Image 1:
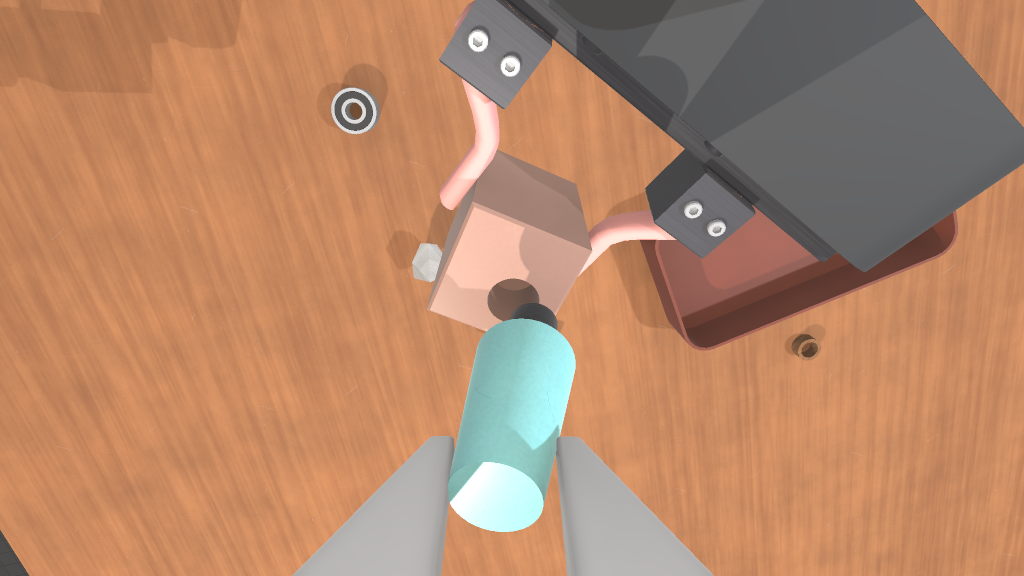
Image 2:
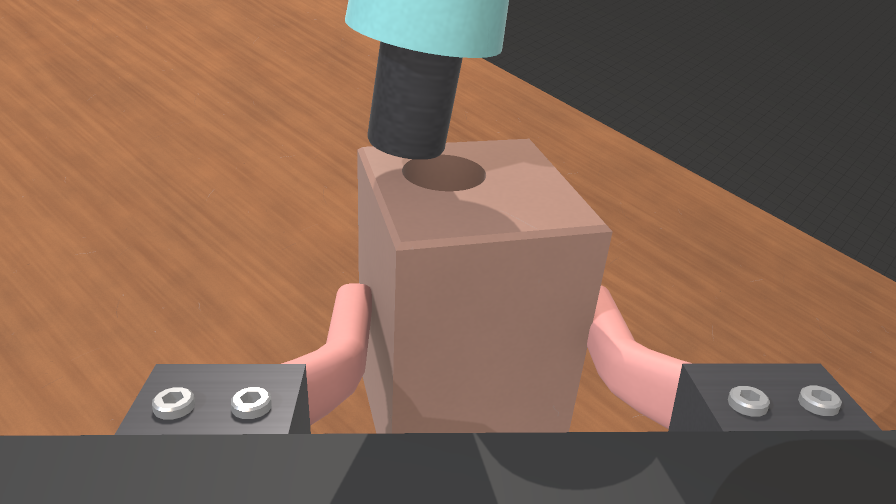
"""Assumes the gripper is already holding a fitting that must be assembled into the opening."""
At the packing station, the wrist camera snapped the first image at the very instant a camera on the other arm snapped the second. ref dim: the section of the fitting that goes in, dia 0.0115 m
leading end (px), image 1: [534, 322]
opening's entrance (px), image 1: [513, 301]
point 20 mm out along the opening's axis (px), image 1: [511, 350]
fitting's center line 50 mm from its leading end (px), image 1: [497, 484]
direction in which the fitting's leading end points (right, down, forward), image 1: [0.15, -0.47, 0.87]
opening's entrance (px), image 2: [444, 172]
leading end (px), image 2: [405, 144]
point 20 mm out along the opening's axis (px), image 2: [452, 38]
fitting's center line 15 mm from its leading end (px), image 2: [423, 42]
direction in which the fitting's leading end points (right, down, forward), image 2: [-0.19, 0.85, 0.49]
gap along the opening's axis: 4.4 mm
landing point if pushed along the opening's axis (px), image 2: [404, 171]
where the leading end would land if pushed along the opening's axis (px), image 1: [533, 312]

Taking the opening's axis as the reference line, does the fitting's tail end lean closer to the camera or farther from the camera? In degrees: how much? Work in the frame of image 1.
closer, 2°

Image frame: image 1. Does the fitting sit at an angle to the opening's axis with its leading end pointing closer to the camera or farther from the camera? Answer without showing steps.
farther

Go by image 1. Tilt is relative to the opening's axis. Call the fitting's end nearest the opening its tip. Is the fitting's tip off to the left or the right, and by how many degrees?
The right, 8°

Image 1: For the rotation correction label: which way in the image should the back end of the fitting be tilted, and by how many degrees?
Right, 8°

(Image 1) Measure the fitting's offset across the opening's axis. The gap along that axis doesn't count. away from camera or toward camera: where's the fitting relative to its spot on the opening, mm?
away from camera, 3.3 mm

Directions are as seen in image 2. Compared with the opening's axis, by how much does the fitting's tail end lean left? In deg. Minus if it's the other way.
-7
